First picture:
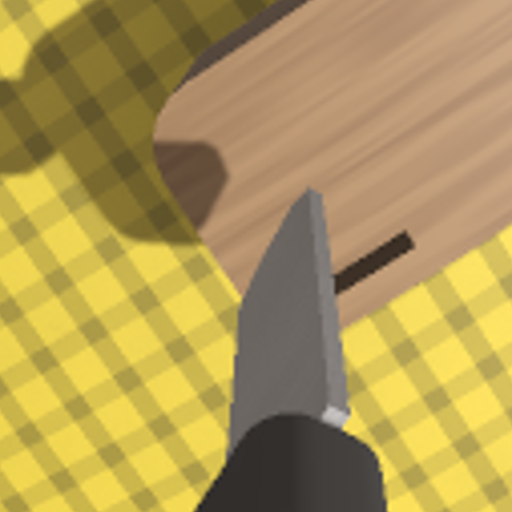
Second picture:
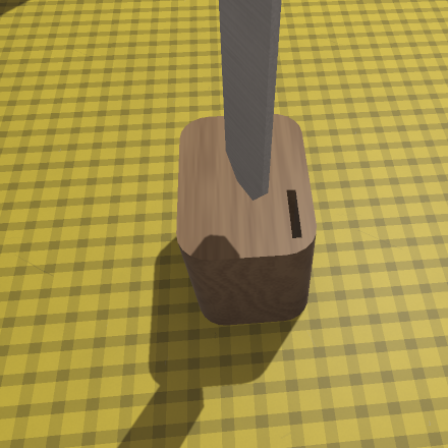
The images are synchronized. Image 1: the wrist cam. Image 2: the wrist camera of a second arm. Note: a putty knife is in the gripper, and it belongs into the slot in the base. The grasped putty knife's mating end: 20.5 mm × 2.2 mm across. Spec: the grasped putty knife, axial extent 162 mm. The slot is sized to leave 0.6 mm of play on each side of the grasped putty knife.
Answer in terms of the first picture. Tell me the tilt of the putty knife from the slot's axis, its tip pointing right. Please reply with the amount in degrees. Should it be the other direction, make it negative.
-2

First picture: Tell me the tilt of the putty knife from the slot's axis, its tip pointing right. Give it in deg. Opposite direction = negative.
-2
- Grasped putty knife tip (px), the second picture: [246, 190]
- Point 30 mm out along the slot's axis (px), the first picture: [360, 338]
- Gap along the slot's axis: 17 mm
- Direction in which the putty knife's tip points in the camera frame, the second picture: [-0.09, 0.48, 0.87]
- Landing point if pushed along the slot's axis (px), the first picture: [282, 205]
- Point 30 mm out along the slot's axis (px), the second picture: [297, 146]
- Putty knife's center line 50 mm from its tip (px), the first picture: [281, 381]
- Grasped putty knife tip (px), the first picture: [279, 234]

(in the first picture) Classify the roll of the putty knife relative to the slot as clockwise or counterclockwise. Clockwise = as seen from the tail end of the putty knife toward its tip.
Counterclockwise

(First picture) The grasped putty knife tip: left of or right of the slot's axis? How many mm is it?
Left, 11 mm

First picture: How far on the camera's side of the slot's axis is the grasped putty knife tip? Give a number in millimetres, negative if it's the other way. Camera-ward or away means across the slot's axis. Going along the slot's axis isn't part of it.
+12
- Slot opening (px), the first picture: [353, 274]

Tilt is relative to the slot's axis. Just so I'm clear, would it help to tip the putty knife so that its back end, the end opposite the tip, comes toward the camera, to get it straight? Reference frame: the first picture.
Yes
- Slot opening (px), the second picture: [294, 213]
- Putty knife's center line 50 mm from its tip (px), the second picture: [247, 27]
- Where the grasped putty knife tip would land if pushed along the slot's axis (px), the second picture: [249, 224]

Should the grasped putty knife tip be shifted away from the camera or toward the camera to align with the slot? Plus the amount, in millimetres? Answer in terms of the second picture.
Away, 5 mm

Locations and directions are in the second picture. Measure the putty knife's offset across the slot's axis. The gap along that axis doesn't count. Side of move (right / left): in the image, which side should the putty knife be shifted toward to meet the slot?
Right
